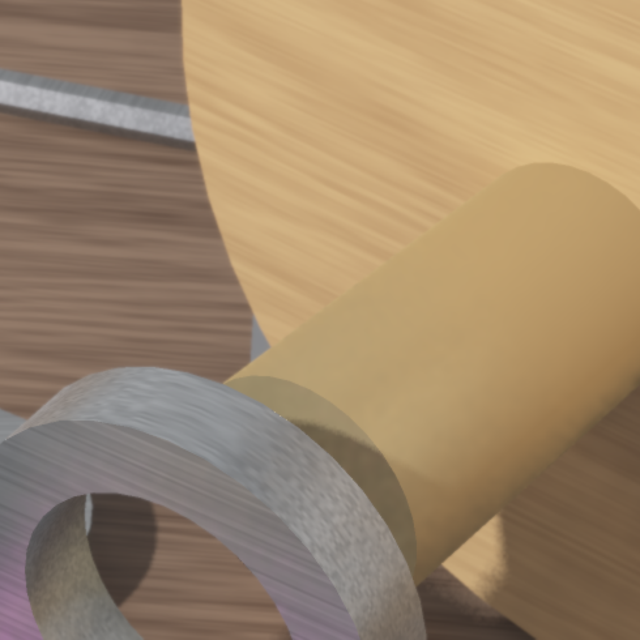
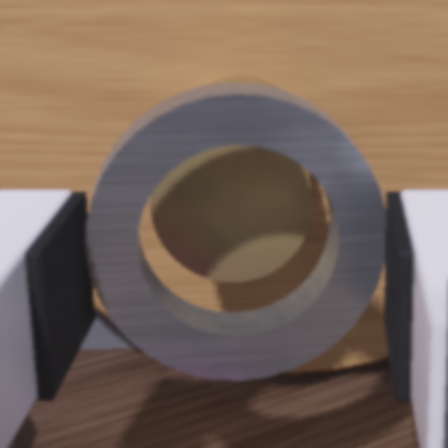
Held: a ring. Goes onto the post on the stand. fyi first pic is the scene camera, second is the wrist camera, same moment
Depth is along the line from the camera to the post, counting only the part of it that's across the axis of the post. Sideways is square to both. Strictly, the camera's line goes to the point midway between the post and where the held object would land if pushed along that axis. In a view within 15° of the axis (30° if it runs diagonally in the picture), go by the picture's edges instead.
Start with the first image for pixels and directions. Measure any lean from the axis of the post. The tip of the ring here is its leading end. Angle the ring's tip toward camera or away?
toward
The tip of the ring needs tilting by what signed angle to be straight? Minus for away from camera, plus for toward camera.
+3°
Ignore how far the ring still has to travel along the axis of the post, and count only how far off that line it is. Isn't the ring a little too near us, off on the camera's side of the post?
Yes
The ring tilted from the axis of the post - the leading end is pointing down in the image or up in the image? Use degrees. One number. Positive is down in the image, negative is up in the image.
-5
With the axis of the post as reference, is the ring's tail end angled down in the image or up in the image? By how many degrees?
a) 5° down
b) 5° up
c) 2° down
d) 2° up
a
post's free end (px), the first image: [301, 500]
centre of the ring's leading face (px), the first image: [217, 572]
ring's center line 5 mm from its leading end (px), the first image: [182, 609]
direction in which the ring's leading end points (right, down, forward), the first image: [0.48, -0.48, 0.74]
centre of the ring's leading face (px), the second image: [235, 223]
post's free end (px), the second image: [231, 206]
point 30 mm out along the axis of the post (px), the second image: [219, 281]
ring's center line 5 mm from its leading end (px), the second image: [237, 235]
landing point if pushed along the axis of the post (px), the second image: [238, 197]
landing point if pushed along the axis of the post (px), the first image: [313, 493]
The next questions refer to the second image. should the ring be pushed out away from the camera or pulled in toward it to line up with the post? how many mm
pushed out away from the camera, 1 mm
